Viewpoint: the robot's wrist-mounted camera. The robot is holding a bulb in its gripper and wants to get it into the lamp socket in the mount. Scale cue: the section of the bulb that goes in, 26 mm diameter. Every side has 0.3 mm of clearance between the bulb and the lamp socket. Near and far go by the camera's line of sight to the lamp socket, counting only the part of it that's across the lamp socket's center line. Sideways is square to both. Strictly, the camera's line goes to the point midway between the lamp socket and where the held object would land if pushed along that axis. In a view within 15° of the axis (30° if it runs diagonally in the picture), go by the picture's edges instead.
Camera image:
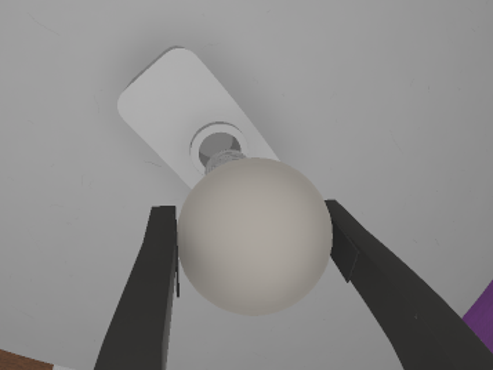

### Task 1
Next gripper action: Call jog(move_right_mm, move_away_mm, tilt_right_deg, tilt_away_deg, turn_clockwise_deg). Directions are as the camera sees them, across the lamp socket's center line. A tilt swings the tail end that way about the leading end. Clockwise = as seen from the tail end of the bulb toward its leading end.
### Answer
jog(0.1, 0.1, 0, 0, 0)
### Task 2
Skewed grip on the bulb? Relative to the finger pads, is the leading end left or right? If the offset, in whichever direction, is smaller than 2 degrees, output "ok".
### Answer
ok
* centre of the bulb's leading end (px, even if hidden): (227,170)
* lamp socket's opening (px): (220,152)
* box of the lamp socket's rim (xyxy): [198, 132, 241, 172]
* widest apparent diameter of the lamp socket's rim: 43 px
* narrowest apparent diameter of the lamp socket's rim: 40 px
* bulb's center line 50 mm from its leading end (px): (248,222)
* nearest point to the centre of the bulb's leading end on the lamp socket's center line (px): (227,170)
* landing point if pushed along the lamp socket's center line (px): (219,152)
